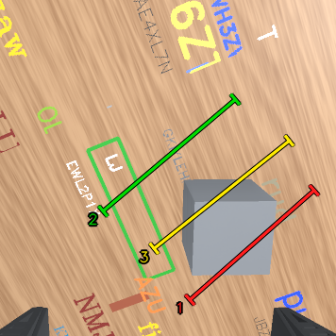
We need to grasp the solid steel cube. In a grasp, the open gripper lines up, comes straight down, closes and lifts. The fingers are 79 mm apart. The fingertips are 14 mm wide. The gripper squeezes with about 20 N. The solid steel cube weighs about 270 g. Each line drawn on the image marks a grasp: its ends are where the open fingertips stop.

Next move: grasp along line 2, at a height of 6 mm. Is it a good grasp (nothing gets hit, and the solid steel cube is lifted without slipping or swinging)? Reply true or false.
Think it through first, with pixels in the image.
Open fingertips: (103, 211) and (235, 99)
Way in: clear.
Between the pads: nothing. They close 8 mm to the side of it.
Answer: false
